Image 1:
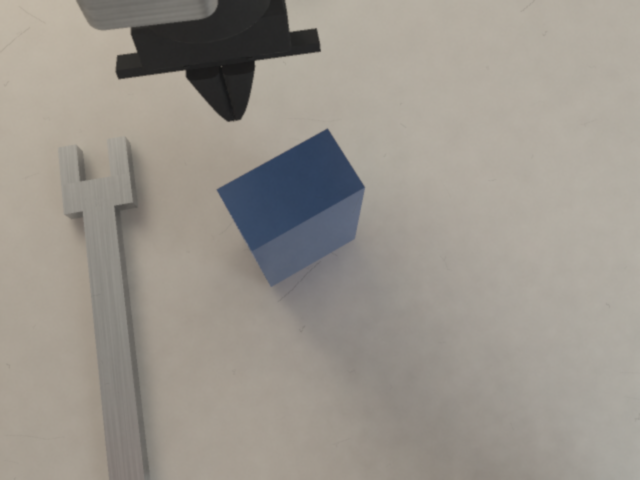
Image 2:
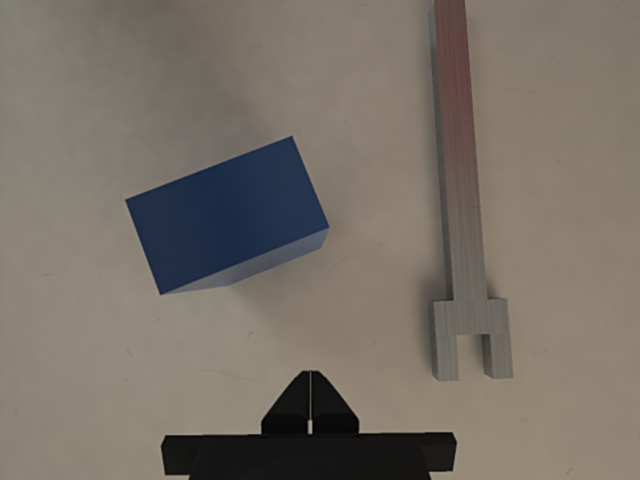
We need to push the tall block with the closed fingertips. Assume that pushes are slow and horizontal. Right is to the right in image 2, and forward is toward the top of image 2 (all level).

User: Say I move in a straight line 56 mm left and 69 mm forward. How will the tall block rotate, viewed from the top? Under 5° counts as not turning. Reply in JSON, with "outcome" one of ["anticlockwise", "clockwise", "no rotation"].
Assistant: {"outcome": "clockwise"}

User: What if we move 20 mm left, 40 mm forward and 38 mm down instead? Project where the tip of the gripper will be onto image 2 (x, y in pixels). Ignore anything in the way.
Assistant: [277, 289]

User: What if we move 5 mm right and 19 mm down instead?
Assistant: [319, 364]

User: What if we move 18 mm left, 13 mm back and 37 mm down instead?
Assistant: [280, 380]

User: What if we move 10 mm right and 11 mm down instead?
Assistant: [329, 368]

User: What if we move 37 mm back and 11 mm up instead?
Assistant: [310, 461]

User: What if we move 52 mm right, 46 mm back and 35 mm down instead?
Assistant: [399, 439]

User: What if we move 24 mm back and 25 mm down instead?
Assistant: [310, 405]

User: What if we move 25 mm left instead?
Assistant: [259, 374]
